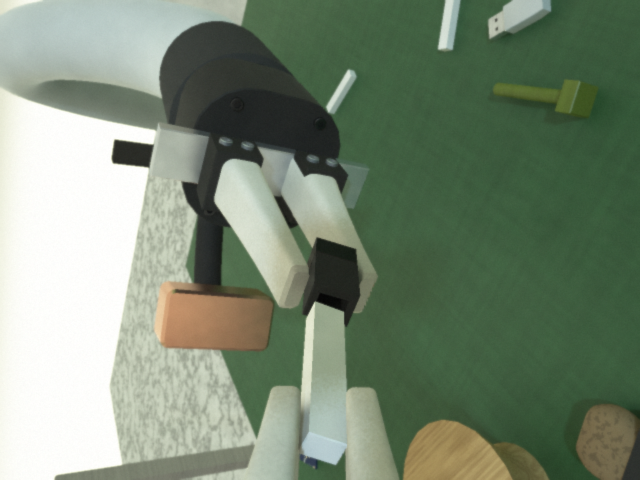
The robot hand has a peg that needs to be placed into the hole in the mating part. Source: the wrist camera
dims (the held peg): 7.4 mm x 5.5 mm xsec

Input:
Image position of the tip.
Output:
[324, 314]
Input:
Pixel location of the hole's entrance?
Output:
[330, 306]
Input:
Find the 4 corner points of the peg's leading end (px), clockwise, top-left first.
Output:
[315, 300], [343, 311], [334, 328], [306, 318]
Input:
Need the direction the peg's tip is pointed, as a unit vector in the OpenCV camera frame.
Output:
[0.02, -0.45, 0.89]
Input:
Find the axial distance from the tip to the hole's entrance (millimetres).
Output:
5 mm
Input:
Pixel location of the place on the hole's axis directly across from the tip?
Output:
[330, 317]
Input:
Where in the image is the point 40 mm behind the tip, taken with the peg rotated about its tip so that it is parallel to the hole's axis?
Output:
[322, 446]
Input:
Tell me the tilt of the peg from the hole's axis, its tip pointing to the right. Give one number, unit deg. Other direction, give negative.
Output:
0
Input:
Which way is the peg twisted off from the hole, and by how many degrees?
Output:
Clockwise, 5°
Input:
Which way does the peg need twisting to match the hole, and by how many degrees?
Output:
Counterclockwise, 5°
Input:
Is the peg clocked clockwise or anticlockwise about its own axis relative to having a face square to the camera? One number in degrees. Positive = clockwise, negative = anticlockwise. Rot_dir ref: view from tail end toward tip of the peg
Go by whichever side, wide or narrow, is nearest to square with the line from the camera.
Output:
22
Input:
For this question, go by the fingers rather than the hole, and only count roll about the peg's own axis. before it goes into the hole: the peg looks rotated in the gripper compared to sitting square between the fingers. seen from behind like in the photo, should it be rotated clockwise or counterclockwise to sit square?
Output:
counterclockwise
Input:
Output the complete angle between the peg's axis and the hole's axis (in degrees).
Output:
0°
